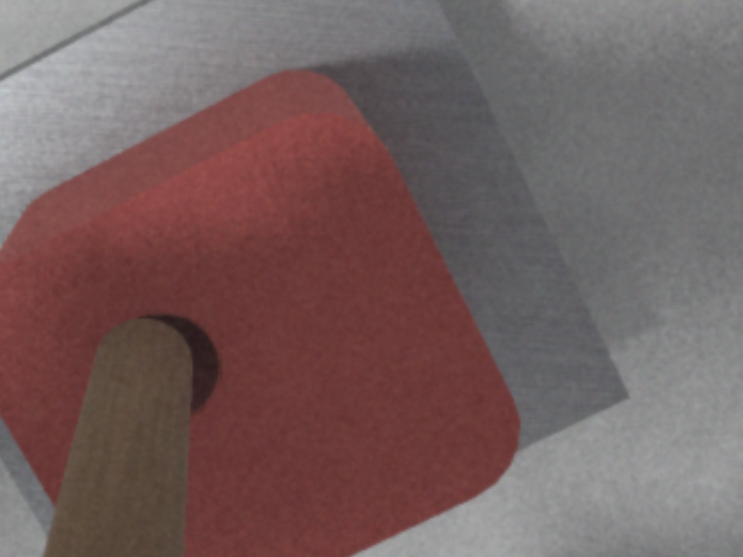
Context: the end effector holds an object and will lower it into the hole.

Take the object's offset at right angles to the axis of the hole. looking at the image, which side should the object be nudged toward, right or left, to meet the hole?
right
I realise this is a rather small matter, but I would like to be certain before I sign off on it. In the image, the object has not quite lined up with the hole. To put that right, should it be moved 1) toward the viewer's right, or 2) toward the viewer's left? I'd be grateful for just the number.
1
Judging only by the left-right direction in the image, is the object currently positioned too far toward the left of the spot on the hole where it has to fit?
Yes
